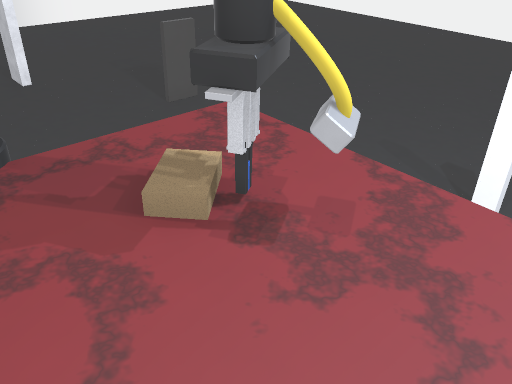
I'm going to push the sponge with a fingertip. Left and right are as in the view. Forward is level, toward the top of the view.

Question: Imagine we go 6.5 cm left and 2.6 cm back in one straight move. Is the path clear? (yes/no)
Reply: no
